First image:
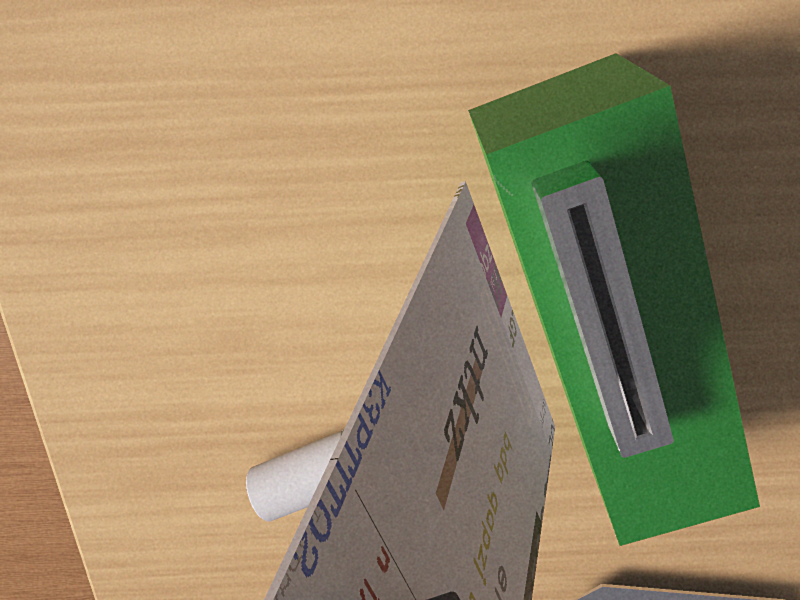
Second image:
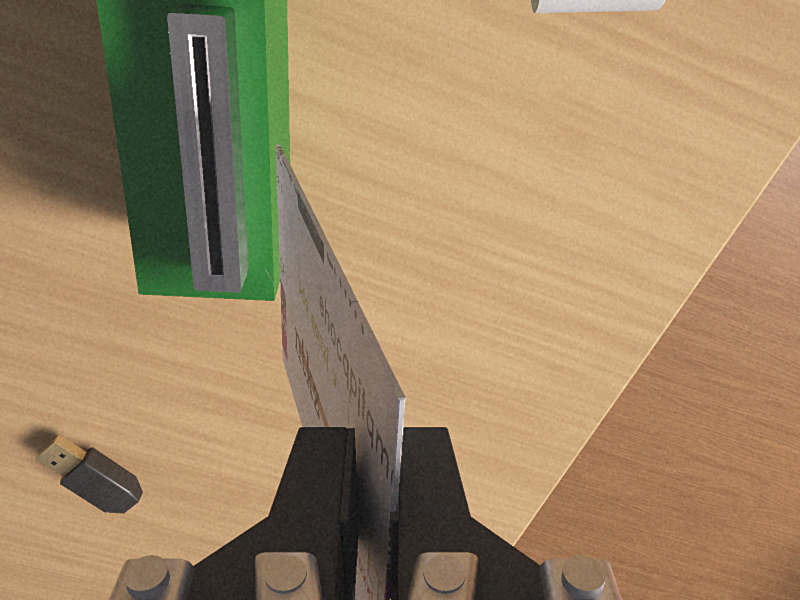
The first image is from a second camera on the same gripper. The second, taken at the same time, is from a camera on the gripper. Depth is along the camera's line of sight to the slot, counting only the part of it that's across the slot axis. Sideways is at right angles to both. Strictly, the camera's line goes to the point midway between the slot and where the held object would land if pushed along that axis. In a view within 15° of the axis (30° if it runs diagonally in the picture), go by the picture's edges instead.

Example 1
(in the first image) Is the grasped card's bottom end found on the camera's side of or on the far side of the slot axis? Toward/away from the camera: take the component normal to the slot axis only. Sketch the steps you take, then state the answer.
The first image: tip at (512, 314), slot at (613, 331)
The second image: tip at (281, 260), slot at (207, 166)
Let g be the gap along the axis, d the offset away from the first image's camera, and s the offset to the right in the first image
s ≈ -16.0 mm
In the first image it looks -10.6 mm out along the axis: 0.56 g + 0.83 d + 0.08 s = -10.6
In the second image it looks 9.1 mm out along the axis: 0.42 g - 0.73 d + 0.54 s = 9.1
Solving: g = 10.5 mm, d = -18.3 mm
=> camera's side

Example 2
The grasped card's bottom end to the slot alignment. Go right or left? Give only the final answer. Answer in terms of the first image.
right

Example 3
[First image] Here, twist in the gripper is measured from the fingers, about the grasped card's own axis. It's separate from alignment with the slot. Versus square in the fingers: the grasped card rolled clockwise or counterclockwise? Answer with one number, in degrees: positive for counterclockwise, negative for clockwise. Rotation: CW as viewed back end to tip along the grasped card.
-3

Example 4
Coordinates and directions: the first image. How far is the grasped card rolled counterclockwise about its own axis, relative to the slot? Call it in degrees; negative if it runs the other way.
0

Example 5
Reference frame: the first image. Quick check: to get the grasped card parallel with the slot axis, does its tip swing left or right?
left

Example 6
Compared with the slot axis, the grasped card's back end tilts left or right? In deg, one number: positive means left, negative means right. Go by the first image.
17
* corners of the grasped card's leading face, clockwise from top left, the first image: (463, 189), (468, 188), (553, 420), (549, 421)
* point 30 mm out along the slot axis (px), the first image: (662, 422)
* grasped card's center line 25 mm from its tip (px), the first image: (489, 404)
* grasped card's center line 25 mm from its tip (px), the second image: (302, 318)
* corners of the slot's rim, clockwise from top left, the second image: (190, 36), (204, 37), (222, 276), (210, 275)
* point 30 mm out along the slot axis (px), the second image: (172, 223)
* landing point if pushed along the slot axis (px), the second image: (287, 239)
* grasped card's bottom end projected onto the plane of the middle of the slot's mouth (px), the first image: (504, 288)

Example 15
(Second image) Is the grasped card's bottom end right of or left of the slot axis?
right

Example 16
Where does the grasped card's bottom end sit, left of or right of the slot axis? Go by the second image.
right
